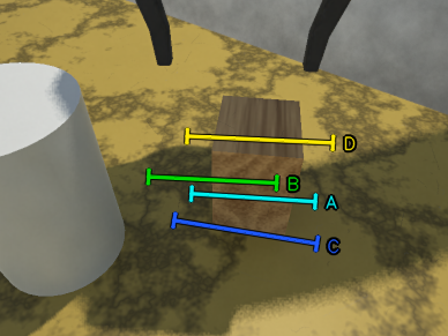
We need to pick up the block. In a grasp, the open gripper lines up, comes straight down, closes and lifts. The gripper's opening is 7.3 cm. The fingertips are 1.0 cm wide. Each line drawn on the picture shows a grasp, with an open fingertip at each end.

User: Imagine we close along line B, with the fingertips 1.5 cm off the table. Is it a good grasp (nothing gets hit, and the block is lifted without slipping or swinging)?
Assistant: No
